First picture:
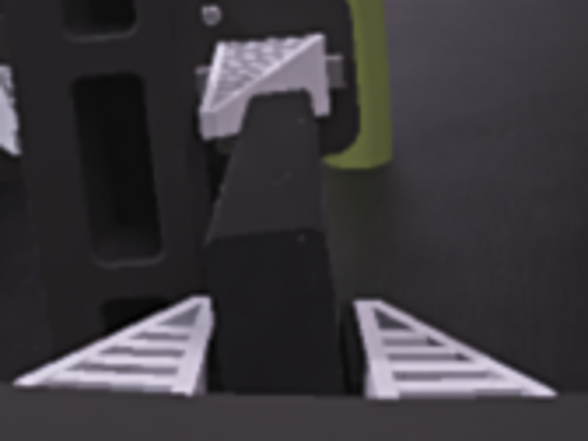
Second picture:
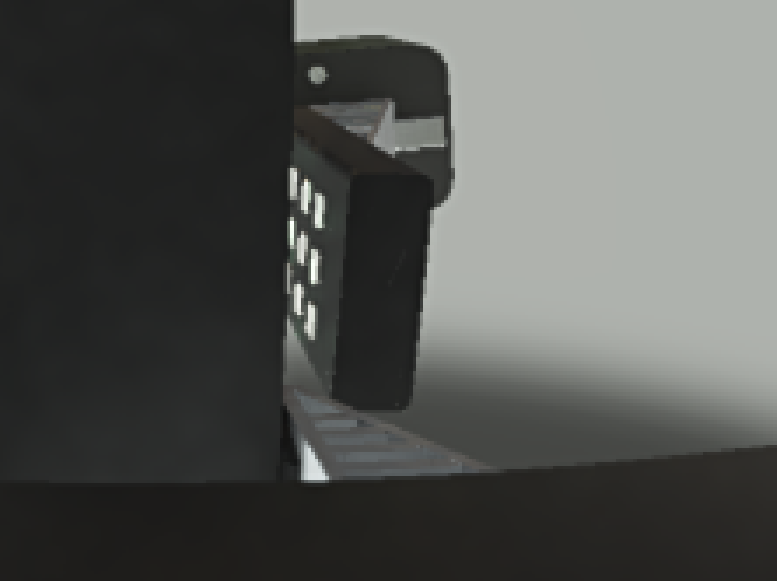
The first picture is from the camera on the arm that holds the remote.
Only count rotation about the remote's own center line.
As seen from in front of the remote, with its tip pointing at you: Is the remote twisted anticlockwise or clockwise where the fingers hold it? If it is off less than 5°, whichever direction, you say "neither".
clockwise

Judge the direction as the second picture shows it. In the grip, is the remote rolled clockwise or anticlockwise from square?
clockwise

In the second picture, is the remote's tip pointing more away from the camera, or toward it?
toward
